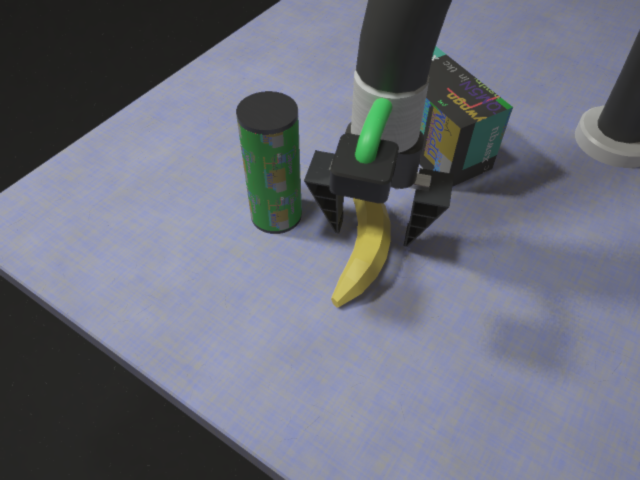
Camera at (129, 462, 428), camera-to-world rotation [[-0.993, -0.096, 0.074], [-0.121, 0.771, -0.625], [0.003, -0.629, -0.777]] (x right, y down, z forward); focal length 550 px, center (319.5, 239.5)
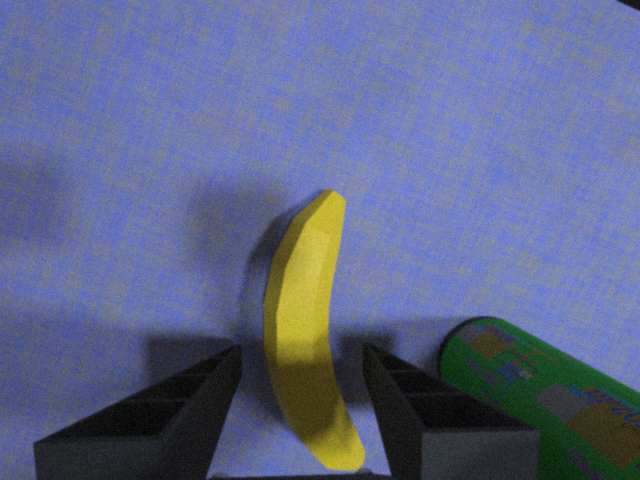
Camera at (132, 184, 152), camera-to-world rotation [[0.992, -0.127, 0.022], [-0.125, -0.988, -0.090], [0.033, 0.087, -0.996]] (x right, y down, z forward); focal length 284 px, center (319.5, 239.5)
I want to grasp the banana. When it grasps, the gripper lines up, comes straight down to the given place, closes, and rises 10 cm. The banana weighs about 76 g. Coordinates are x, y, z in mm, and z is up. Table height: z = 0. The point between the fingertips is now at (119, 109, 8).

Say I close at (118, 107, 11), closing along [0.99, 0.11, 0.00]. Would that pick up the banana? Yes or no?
Yes
